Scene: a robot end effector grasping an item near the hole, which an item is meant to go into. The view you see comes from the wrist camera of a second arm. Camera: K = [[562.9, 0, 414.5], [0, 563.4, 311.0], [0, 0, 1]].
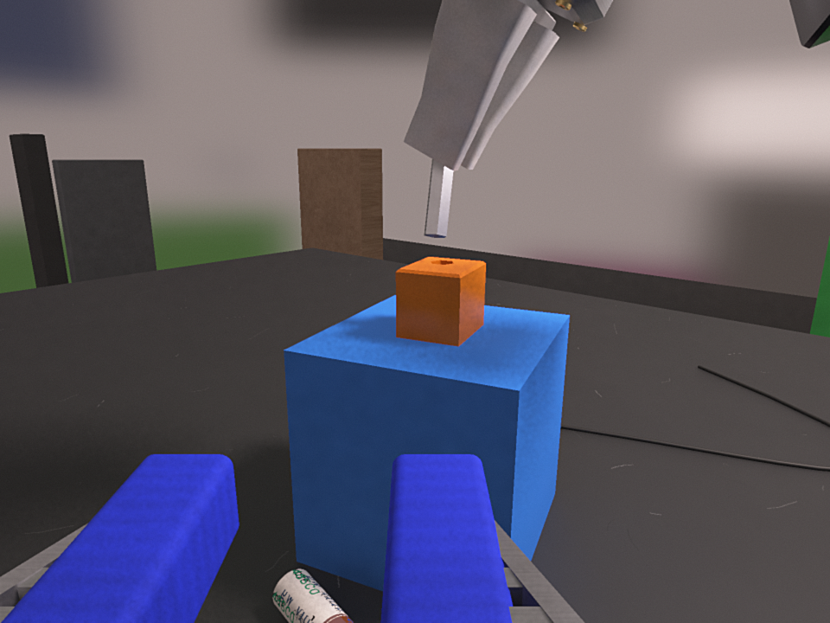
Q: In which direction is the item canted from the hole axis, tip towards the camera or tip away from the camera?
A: towards
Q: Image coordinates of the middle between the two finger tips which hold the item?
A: x=439, y=155
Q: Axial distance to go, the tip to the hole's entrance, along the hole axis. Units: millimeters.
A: 9.7 mm
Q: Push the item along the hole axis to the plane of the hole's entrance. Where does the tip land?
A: x=434, y=261
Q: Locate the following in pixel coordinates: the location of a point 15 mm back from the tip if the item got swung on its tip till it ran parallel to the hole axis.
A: x=435, y=196
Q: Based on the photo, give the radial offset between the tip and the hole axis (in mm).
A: 3.8
